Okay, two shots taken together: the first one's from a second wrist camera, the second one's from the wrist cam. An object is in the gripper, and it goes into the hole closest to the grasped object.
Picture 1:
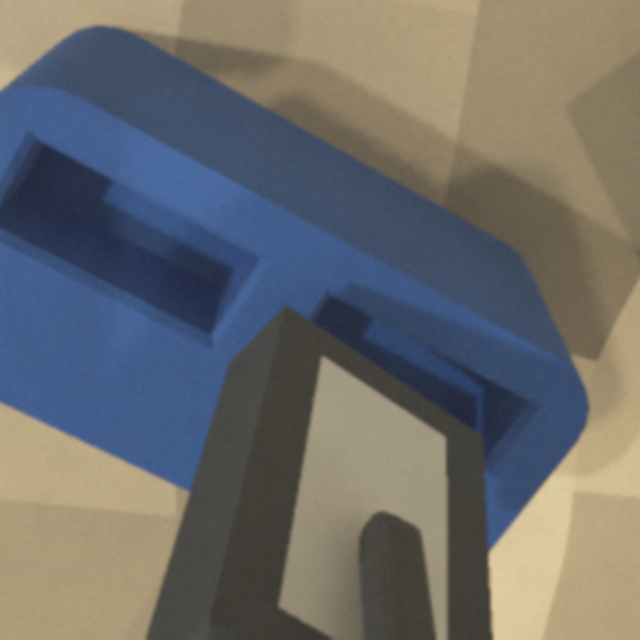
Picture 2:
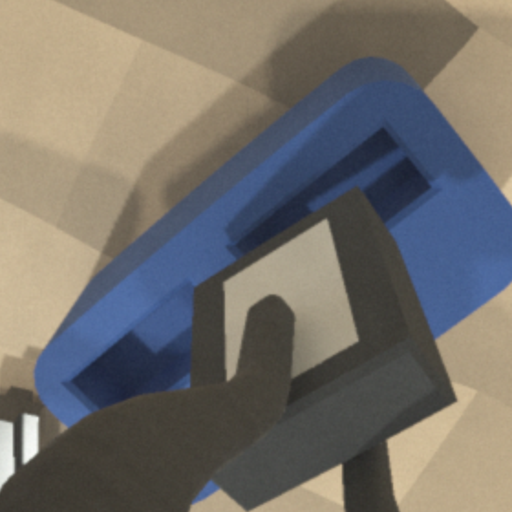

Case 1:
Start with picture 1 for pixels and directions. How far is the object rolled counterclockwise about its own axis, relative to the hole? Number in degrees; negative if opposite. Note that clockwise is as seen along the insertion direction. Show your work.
Across its leading end, its midline runs from (264, 332) to (445, 451)
Matched to the hole, that would run from (257, 340) to (453, 444)
So it's rolled about 7° clockwise
=> -7
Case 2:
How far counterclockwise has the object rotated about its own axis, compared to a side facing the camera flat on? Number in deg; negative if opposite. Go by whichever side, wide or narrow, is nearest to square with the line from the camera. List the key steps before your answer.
Across its leading end, its midline runs from (264, 332) to (445, 451)
Square to the camera, that would run from (244, 378) to (472, 409)
So it's rolled about 33° clockwise
=> -33
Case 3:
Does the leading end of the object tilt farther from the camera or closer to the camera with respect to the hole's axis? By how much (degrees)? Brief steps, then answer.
Leading end at (357, 393)
20 mm back along its center line: (340, 538)
If it were straight, that would be at (365, 515)
The difference has a component of 23.6 px farther from the camera
At about 8.09 px/mm, that's 23.6 / 8.09 = 2.9 mm
Its tail end leans asin(2.9 / 20) = 8° that way, so its leading end points closer to the camera
=> closer, 8 degrees
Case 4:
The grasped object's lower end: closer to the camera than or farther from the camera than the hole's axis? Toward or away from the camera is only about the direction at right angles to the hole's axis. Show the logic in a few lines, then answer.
Picture 1: leading end at (357, 393), hole at (407, 391)
Picture 2: leading end at (293, 261), hole at (332, 218)
Let g be the gap along the axis, d the offset away from picture 1's camera, and s the offset to the right in picture 1
s ≈ -6.3 mm
In picture 1 it looks -0.5 mm out along the axis: 0.58 g + 0.81 d + 0.04 s = -0.5
In picture 2 it looks -6.3 mm across the axis (right is positive): 0.96 d + 0.28 s = -6.3
Solving: g = 6.2 mm, d = -4.7 mm
=> closer
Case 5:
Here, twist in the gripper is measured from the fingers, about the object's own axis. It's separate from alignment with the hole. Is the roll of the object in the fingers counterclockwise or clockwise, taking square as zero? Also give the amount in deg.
clockwise, 4 degrees
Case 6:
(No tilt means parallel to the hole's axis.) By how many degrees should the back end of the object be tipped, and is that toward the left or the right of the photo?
8°, toward the right.
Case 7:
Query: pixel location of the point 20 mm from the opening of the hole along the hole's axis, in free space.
(424, 503)
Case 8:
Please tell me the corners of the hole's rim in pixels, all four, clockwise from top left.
(330, 299), (532, 406), (478, 476), (279, 375)
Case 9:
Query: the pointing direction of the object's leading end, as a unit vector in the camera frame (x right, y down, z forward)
[0.10, -0.43, 0.90]
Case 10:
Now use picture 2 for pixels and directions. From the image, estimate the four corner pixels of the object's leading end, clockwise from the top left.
(202, 285), (354, 190), (386, 237), (238, 326)
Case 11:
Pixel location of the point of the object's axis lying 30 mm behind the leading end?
(314, 385)
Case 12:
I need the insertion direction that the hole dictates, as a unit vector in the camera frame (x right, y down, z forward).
[0.00, -0.38, 0.93]
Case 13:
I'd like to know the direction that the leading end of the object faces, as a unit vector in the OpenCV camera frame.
[-0.11, -0.52, 0.84]
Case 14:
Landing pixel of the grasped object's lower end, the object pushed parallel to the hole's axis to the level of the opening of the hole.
(295, 247)
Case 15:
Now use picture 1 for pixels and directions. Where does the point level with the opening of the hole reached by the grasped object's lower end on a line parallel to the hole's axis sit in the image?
(355, 364)
